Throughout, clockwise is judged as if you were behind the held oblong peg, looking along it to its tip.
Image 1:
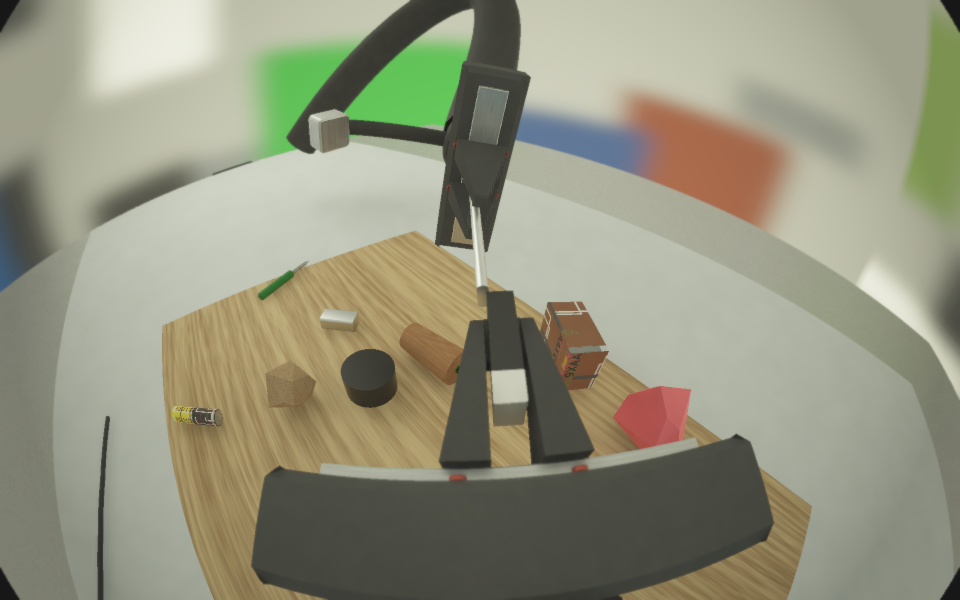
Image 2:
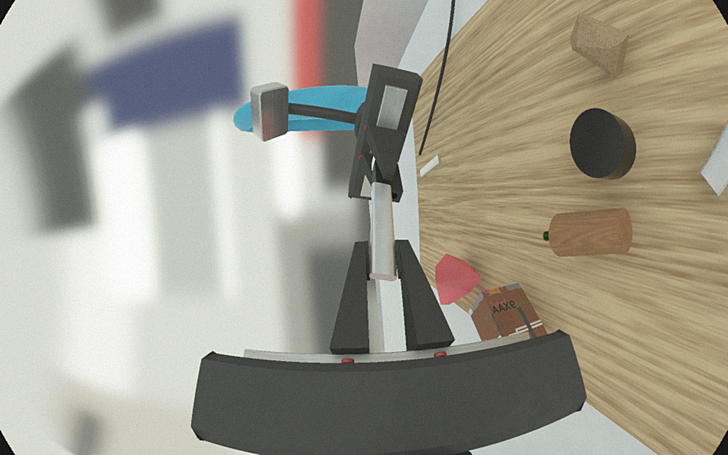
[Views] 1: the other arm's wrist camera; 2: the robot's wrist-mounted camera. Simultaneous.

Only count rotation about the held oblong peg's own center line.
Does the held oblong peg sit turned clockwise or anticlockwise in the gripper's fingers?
clockwise
